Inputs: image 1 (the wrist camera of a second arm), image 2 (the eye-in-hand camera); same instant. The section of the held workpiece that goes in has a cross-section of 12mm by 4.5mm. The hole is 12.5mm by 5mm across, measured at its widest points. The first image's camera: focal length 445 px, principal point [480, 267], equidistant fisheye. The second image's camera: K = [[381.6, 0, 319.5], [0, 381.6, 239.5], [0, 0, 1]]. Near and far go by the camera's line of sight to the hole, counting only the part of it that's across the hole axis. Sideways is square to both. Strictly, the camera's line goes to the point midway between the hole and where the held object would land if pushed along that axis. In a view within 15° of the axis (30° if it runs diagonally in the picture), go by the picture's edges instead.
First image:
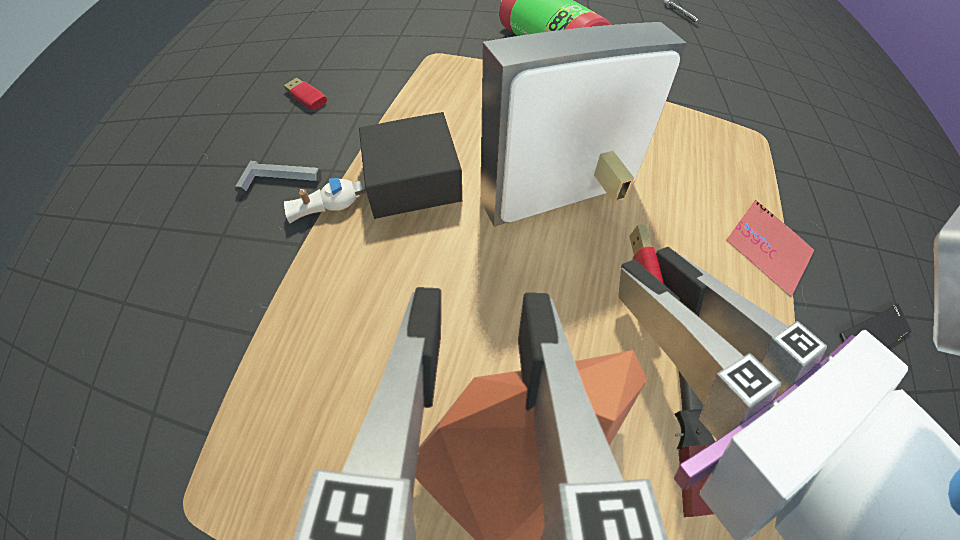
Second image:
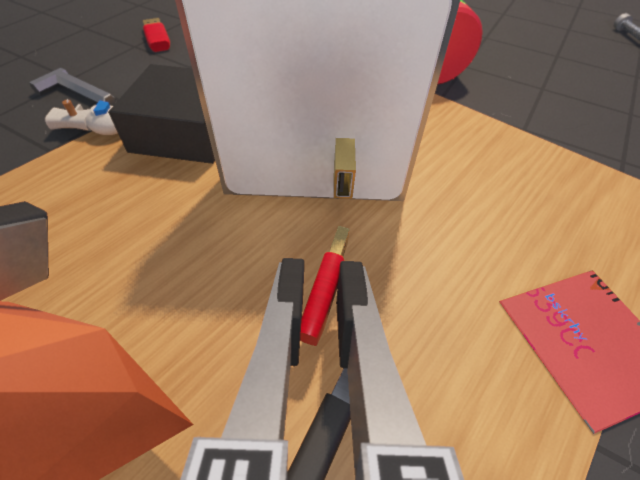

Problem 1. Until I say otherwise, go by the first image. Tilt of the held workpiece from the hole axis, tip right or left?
right
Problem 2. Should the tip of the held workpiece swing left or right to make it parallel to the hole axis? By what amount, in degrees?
left, 18 degrees
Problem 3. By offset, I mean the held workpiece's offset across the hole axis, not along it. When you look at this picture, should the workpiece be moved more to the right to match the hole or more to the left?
right
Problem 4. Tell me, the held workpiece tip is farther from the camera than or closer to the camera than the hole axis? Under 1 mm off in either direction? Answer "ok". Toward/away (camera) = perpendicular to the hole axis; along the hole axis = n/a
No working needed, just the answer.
farther
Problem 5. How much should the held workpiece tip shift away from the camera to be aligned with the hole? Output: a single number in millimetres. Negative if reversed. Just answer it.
-8.0
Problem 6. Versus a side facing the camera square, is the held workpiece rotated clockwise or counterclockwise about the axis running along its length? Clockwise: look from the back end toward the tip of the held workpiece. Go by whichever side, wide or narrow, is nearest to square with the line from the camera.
clockwise
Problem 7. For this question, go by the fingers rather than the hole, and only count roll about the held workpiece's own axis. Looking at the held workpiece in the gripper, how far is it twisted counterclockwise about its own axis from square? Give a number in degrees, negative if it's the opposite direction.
2
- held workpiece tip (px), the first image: [637, 229]
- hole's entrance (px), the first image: [623, 190]
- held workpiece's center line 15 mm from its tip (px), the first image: [644, 258]
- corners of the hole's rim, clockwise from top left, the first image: [622, 183], [631, 180], [624, 197], [616, 199]
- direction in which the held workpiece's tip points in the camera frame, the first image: [-0.10, -0.92, 0.38]
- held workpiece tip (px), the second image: [343, 234]
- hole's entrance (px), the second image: [344, 184]
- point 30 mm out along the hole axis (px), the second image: [344, 245]
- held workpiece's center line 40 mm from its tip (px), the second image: [309, 332]
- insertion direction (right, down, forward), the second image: [0.03, -0.79, 0.62]
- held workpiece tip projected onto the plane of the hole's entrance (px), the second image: [343, 202]
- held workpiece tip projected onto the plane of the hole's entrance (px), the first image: [618, 203]
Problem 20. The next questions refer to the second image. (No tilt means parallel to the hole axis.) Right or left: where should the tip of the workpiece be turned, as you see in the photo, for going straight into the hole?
left
